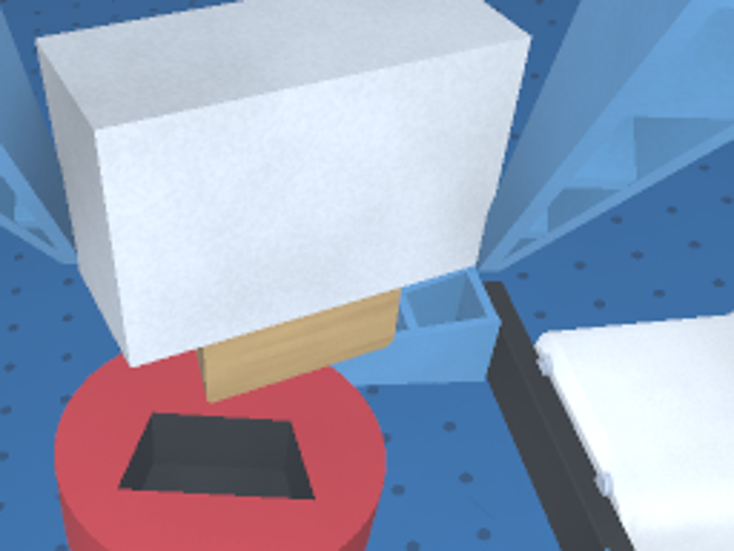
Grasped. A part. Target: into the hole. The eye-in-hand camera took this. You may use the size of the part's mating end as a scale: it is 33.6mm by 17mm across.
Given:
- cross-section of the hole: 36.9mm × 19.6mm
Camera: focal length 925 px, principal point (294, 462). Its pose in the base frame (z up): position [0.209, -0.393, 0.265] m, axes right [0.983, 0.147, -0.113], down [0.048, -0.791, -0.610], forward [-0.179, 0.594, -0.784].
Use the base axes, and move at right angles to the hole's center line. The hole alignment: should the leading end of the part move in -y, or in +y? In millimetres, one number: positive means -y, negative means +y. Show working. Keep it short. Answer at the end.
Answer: Move right ≈ -9.3 mm, along [0.97, 0.11, -0.21]
Move away from the camera ≈ 0.1 mm, along [-0.12, 0.99, -0.04]
y: -9.3 × 0.11 + 0.1 × 0.99 = -0.9 mm
Answer: 0.9
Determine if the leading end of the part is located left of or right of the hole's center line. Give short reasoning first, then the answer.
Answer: Tip at (280, 343), hole at (219, 454)
Gap along the axis ≈ 30.4 mm
Pushed straight in, it lands at (267, 458)
Its miss has a component of 48.0 px right
Scale that way ≈ 5.19 px/mm
Offset = 48.0 / 5.19 = 9.2 mm
Answer: Right
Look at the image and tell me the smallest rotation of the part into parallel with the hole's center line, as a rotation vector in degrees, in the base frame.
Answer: [0, 4, 0]
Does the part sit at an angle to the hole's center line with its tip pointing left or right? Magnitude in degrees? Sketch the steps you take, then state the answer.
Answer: Tip at (280, 343)
50 mm back along its center line: (287, 49)
If it were straight, that would be at (314, 53)
The difference has a component of 27.4 px left
At about 7.89 px/mm, that's 27.4 / 7.89 = 3.5 mm
Its back end leans asin(3.5 / 50) = 4° that way, so its tip points right
Answer: Right, 4°
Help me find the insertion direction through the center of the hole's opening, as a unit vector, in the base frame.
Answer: [-0.20, -0.06, -0.98]
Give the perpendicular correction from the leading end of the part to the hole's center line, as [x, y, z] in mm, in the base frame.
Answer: [-9.0, -0.9, 1.9]
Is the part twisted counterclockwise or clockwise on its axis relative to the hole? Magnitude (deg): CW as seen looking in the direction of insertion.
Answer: Counterclockwise, 26°
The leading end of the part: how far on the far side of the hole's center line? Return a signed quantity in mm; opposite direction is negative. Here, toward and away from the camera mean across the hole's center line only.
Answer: -0.1
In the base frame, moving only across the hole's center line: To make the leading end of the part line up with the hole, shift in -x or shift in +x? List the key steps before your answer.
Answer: Move right ≈ -9.3 mm, along [0.97, 0.11, -0.21]
Move away from the camera ≈ 0.1 mm, along [-0.12, 0.99, -0.04]
x: -9.3 × 0.97 + 0.1 × -0.12 = -9.0 mm
Answer: -x
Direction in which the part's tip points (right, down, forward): [-0.03, 0.65, 0.76]
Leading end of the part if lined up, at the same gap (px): (225, 337)
